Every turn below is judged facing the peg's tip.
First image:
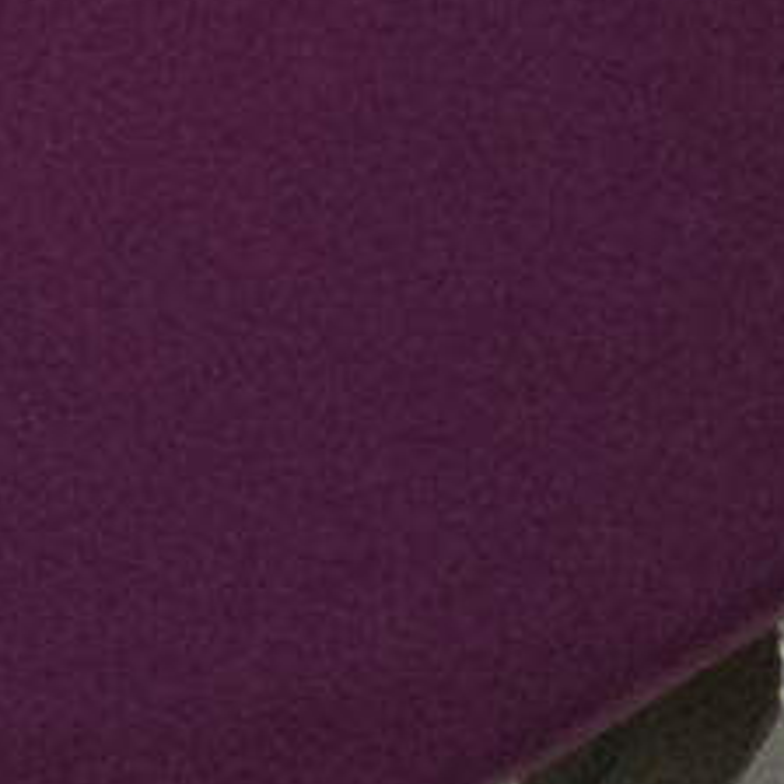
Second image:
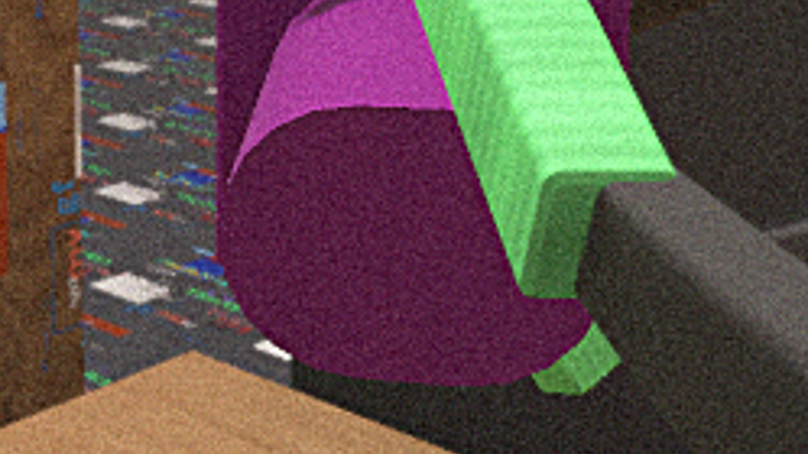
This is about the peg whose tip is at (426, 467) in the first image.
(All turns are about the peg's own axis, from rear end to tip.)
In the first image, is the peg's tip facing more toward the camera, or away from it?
away
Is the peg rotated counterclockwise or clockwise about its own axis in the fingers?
clockwise
